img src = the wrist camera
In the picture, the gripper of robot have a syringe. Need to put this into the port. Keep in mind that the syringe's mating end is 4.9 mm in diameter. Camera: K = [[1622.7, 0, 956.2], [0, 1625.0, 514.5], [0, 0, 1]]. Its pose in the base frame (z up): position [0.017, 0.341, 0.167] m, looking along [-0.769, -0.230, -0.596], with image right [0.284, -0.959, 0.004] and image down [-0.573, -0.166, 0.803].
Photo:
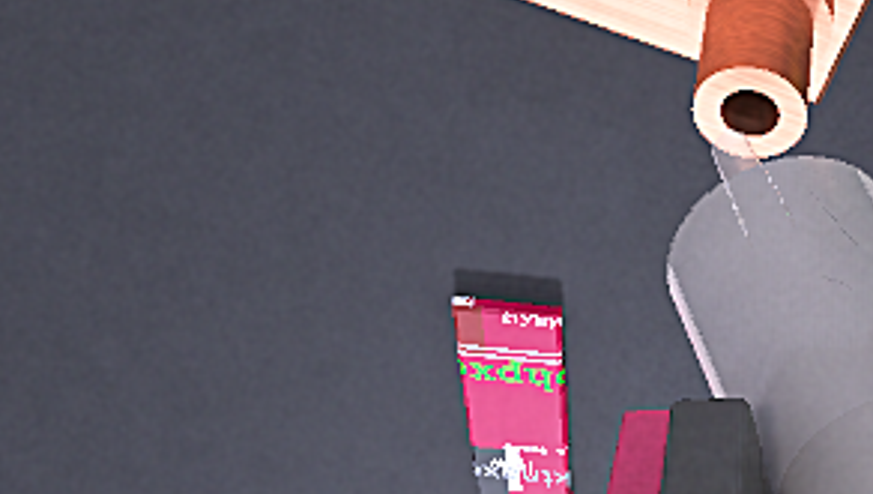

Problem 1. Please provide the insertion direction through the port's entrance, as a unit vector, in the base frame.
[0.00, 0.00, -1.00]
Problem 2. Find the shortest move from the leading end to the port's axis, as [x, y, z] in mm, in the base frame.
[0.4, -1.6, 0.0]
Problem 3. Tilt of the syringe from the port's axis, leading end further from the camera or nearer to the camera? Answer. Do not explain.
further
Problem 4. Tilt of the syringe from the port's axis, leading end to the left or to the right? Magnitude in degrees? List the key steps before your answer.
Leading end at [729, 146]
30 mm back along its center line: [827, 345]
If it were straight, that would be at [703, 367]
The difference has a component of 120.0 px to the right
At about 11.09 px/mm, that's 120.0 / 11.09 = 10.8 mm
Its rear end leans asin(10.8 / 30) = 21° that way, so its leading end points to the left
Final answer: left, 21°
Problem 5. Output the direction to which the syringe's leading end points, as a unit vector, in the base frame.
[-0.12, 0.35, -0.93]
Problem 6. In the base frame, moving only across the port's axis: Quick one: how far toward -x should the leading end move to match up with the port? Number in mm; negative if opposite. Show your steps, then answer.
Move to the right ≈ 1.7 mm, along [0.09, -1.00, 0.00]
Move further from the camera ≈ -0.2 mm, along [-1.00, -0.09, 0.00]
x: 1.7 × 0.09 + -0.2 × -1.0 = 0.4 mm
Final answer: -0.4
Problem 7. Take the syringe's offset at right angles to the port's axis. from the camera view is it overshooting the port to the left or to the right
to the left
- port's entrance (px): [750, 113]
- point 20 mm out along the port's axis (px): [735, 250]
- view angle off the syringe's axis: 41°
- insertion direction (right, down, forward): [0.00, -0.80, 0.60]
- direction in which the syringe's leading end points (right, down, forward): [-0.38, -0.73, 0.57]
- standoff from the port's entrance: 5.2 mm
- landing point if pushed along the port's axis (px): [733, 112]
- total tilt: 22°
